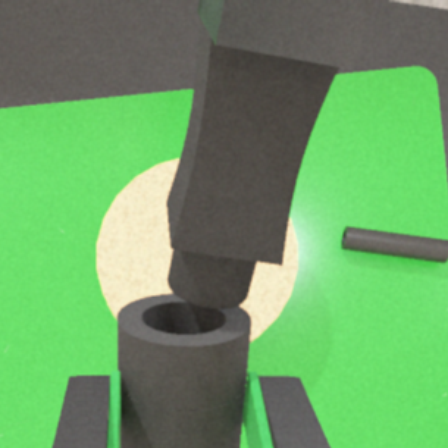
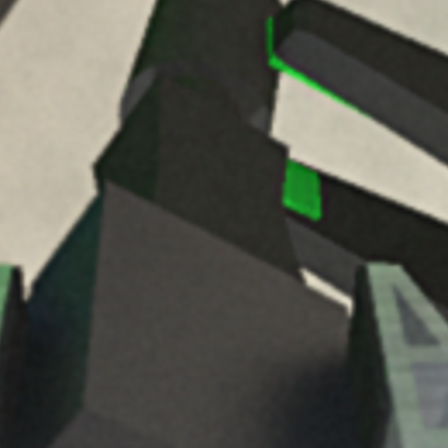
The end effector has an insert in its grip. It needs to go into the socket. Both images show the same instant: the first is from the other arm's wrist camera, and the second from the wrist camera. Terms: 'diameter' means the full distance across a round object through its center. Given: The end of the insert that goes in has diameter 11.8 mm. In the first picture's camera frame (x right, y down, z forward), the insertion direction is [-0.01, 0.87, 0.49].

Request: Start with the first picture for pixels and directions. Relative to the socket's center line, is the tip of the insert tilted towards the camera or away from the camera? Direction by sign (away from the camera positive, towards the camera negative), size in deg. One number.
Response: 4

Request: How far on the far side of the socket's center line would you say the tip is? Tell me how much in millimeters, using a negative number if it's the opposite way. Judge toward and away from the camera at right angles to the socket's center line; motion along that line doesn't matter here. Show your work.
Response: The first picture: tip at [206, 290], socket at [183, 317]
The second picture: tip at [190, 115], socket at [194, 124]
Let g be the gap along the axis, d the offset away from the first picture's camera, and s the offset to the right in the first picture
s ≈ 3.1 mm
In the first picture it looks 4.0 mm out along the axis: 0.92 g + 0.39 d - 0.01 s = 4.0
In the second picture it looks -0.7 mm across the axis (right is positive): -0.89 d + 0.45 s = -0.7
Solving: g = 3.4 mm, d = 2.4 mm
Answer: 2.4

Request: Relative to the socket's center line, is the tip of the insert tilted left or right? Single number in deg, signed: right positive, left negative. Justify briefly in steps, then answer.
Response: Tip at [206, 290]
30 mm back along its center line: [259, 63]
If it were straight, that would be at [219, 57]
The difference has a component of 39.8 px right
At about 8.33 px/mm, that's 39.8 / 8.33 = 4.8 mm
Its back end leans asin(4.8 / 30) = 9° that way, so its tip points left
Answer: -9

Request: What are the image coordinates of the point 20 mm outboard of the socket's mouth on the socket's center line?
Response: [189, 173]

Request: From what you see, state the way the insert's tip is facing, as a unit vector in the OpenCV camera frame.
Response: [-0.16, 0.82, 0.55]

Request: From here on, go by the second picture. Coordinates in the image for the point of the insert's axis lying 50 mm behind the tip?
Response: [190, 426]

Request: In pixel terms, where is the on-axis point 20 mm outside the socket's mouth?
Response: [166, 231]

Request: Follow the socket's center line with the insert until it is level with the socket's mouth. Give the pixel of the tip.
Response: [194, 99]

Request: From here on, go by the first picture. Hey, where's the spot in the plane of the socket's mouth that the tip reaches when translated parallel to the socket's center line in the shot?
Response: [205, 312]

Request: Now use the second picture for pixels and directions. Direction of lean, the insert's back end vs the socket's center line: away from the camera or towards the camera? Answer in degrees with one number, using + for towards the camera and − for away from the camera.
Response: 6

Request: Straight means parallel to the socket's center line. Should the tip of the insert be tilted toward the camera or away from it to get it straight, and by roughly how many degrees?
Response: Toward the camera, 6°
